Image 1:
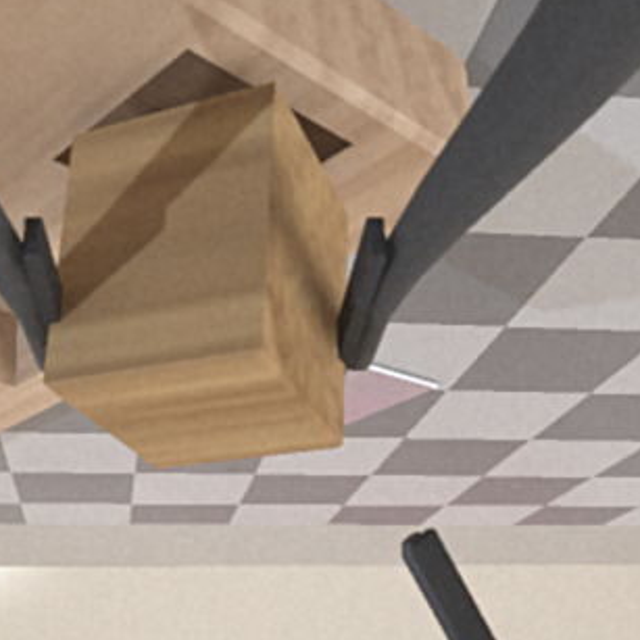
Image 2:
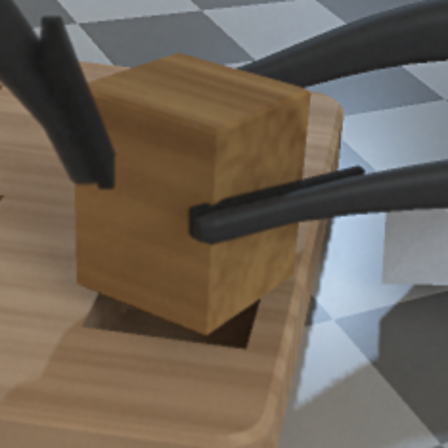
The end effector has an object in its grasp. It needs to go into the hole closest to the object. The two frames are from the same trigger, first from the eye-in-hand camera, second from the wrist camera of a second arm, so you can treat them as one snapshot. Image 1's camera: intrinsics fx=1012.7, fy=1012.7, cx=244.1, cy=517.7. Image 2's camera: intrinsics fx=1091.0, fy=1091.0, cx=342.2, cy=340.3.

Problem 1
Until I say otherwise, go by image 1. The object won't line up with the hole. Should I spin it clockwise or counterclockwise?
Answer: Spin it 24° counterclockwise.

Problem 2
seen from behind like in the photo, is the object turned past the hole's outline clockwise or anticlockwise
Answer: clockwise

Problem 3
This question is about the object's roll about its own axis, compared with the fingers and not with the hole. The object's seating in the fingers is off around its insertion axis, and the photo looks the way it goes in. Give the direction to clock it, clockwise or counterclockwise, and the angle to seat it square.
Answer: clockwise, 25°

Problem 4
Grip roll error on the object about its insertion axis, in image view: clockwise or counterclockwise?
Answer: counterclockwise

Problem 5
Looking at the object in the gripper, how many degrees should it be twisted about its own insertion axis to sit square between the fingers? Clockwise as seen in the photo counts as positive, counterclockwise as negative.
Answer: 25°

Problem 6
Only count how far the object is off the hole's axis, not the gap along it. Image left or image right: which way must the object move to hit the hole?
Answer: Image left

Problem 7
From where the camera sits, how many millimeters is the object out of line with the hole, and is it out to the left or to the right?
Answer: 2 mm, to the right

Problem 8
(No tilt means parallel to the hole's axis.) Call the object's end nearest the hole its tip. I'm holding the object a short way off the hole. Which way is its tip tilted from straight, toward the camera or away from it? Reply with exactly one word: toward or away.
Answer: away

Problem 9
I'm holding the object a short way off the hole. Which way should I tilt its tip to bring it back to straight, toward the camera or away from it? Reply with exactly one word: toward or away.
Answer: toward

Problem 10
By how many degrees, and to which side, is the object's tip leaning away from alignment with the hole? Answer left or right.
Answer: 5 degrees, right

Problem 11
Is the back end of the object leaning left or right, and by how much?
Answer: Left, 5°

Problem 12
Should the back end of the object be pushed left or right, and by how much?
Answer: Right, 5°
